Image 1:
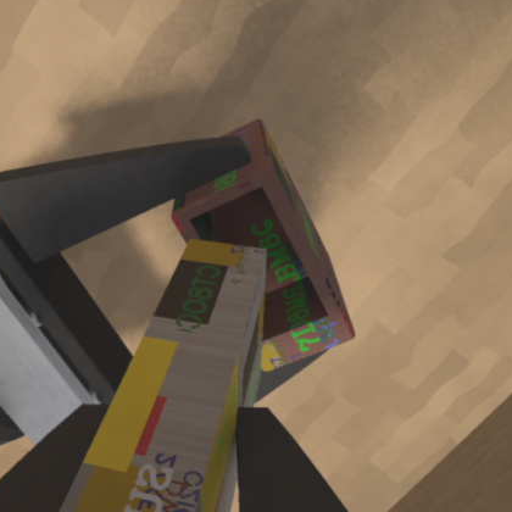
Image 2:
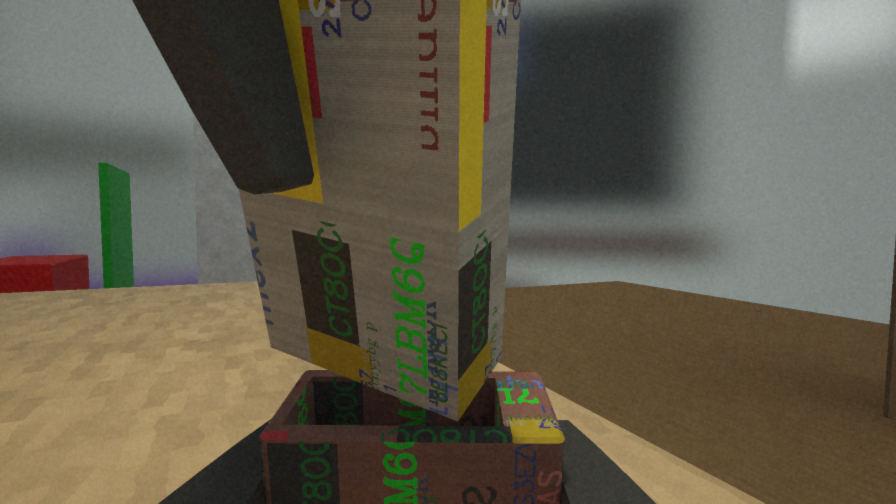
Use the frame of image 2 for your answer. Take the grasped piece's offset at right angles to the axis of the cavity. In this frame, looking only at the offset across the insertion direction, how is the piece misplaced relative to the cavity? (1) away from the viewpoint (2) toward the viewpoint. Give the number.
2
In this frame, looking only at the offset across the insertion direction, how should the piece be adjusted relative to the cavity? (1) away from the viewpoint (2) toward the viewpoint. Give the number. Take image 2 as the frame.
1
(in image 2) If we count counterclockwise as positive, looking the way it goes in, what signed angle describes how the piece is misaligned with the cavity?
-27°
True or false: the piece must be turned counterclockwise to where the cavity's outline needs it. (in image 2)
True
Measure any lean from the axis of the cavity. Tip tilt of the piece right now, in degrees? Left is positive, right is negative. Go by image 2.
-2°
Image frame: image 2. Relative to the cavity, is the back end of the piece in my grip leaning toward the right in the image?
No
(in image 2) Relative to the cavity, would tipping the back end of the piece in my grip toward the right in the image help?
Yes
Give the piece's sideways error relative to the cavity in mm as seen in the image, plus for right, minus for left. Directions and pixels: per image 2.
-2.8 mm
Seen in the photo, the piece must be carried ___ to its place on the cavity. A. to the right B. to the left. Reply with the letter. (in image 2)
A
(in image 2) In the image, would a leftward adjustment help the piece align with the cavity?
No
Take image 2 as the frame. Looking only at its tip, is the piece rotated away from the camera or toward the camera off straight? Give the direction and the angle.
Away from the camera, 14°
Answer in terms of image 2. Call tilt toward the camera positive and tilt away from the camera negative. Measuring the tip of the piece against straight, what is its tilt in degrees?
-14°
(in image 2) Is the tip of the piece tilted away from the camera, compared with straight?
Yes
